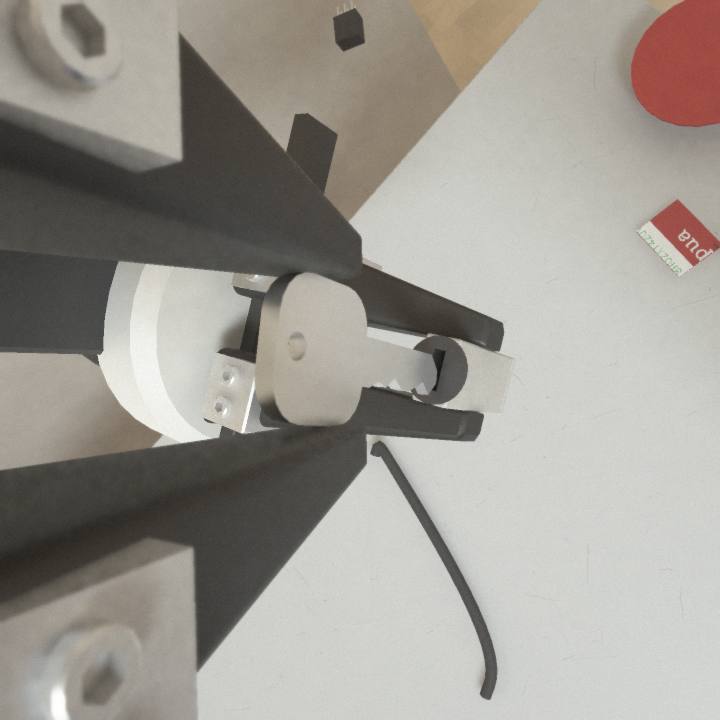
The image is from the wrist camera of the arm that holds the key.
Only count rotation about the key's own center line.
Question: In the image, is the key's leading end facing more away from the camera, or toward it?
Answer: away

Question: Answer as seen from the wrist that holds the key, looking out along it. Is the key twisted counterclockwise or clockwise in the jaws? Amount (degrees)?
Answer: 3° clockwise
